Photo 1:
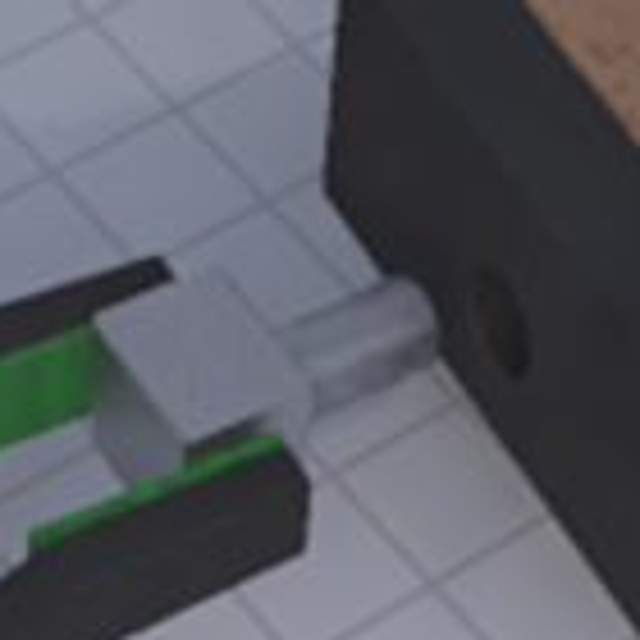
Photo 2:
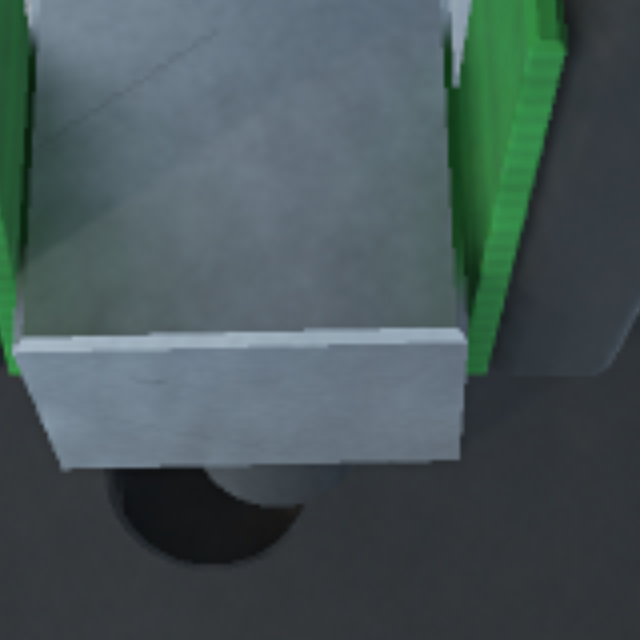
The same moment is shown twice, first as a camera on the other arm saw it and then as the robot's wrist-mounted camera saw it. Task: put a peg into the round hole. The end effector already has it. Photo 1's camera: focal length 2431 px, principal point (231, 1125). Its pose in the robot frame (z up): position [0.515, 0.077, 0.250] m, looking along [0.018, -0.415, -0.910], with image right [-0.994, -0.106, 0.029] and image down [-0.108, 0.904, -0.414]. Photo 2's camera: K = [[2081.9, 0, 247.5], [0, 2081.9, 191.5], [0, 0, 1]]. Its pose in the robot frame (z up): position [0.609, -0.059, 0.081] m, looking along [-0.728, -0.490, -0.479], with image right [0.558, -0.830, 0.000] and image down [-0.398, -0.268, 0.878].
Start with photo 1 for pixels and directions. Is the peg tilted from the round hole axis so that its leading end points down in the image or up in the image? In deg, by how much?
up, 1.8°
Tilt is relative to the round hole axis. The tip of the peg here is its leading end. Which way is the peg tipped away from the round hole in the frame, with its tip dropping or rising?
rising
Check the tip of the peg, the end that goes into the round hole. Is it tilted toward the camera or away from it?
Away from it
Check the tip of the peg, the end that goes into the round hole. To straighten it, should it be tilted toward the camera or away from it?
Toward the camera
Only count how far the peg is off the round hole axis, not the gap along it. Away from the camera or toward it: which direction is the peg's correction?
Toward the camera.
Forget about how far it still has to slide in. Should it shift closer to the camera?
Yes
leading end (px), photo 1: (412, 322)
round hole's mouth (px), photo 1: (497, 324)
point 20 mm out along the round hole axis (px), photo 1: (349, 383)
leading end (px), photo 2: (279, 422)
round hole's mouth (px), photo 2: (212, 467)
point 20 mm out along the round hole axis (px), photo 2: (207, 343)
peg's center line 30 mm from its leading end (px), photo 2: (249, 213)
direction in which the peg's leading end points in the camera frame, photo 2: [0.06, 0.45, 0.89]
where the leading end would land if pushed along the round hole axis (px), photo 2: (277, 474)
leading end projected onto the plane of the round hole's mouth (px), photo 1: (479, 296)
